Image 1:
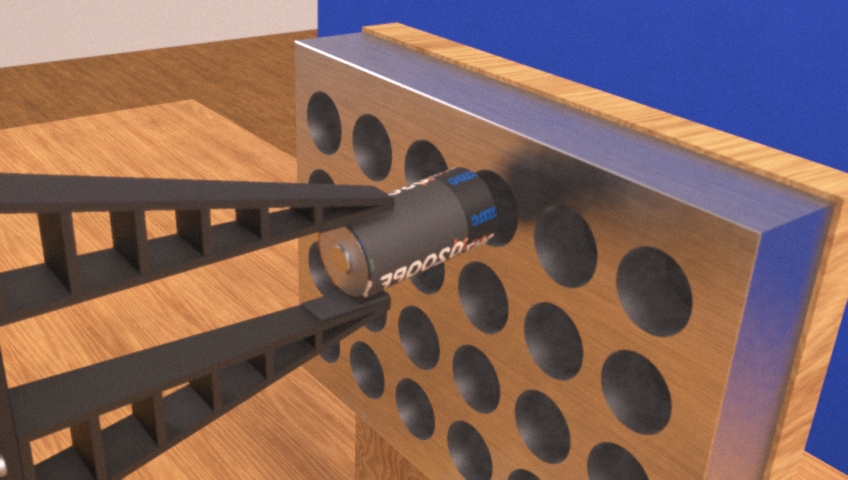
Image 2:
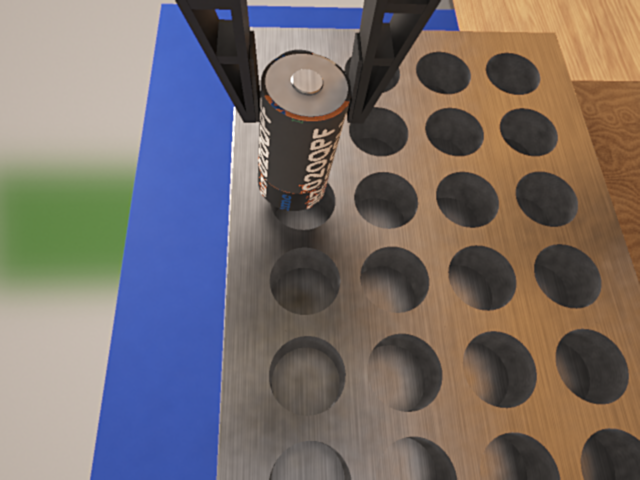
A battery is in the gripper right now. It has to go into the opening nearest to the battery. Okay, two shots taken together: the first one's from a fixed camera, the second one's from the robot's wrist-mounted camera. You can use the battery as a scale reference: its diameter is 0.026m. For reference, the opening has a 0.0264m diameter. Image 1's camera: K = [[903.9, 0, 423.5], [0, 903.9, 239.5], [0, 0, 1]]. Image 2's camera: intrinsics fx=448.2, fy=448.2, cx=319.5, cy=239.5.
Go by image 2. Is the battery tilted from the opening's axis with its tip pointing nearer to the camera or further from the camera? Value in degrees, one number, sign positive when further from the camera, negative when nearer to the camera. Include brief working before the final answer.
If it were straight, the battery would be seen about 31° from end-on
It's seen about 34° from end-on
Its back end leans 34 - 31 = 3° further from the camera, so its tip points nearer to the camera
=> -3
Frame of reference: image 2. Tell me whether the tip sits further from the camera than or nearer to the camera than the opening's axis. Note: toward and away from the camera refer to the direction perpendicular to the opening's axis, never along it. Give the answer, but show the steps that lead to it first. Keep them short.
Image 2: tip at (291,181), opening at (303,200)
Image 1: tip at (469,205), opening at (490,208)
Let g be the gap along the axis, d the offset away from image 2's camera, and s the offset to the right in image 2
s ≈ -4.5 mm
In image 2 it looks 6.7 mm out along the axis: 0.48 g + 0.88 d + 0.02 s = 6.7
In image 1 it looks 6.2 mm out along the axis: 0.77 g - 0.53 d + 0.35 s = 6.2
Solving: g = 11.2 mm, d = 1.6 mm
=> Further
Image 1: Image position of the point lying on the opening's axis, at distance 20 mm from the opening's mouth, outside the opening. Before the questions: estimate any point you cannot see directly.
(443,222)
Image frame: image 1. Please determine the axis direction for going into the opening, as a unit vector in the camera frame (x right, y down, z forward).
[0.78, -0.24, 0.57]
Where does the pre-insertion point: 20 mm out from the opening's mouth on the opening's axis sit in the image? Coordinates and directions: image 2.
(304,173)
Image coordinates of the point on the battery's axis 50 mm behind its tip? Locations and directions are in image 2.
(307,83)
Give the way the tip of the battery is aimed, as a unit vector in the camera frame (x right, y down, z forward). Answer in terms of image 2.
[-0.14, 0.44, 0.89]
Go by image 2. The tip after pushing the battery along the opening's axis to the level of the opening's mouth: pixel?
(292,196)
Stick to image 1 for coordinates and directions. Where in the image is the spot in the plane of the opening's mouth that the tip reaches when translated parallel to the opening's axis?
(494,198)
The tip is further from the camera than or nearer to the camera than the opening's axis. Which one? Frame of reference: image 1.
Nearer
